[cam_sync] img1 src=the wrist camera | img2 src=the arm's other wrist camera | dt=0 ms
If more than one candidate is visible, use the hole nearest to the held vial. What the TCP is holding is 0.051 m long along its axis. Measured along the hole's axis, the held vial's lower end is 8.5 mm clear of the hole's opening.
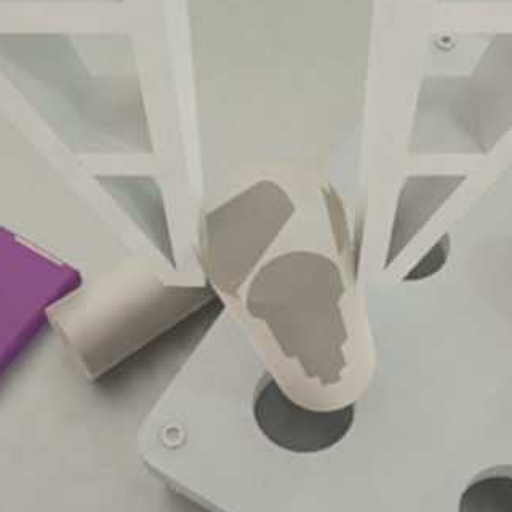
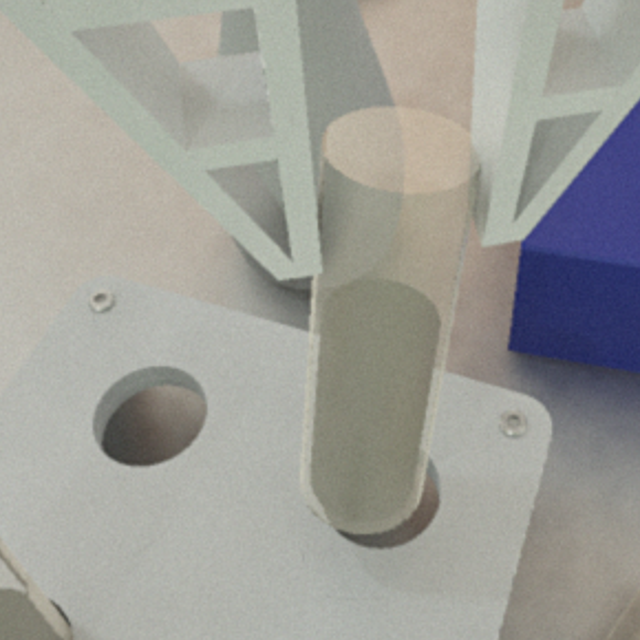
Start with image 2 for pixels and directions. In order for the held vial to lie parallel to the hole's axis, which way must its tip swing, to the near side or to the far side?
far side
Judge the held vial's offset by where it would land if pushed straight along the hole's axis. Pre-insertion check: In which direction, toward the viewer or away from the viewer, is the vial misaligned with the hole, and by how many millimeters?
Toward the viewer, 3.4 mm
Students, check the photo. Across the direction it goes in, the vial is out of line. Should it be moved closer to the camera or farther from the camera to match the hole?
Farther
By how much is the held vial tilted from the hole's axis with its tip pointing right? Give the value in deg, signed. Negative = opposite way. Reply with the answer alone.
-8
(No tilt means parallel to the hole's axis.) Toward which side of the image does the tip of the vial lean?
Left
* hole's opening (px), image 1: (304, 402)
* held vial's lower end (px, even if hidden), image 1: (324, 361)
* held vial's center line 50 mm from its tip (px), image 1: (271, 235)
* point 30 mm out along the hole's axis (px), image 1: (309, 311)
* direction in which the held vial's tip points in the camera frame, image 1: [0.15, 0.39, 0.91]
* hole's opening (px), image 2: (380, 489)
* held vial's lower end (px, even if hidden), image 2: (360, 486)
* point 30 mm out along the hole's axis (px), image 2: (373, 370)
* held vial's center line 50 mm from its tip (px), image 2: (400, 159)
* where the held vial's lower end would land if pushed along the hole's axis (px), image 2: (363, 514)
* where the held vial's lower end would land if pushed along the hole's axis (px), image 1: (322, 384)
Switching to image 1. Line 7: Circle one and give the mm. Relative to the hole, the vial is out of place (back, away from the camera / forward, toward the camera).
Back, away from the camera, 3.3 mm
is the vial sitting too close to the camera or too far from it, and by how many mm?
too far from the camera, 3.3 mm
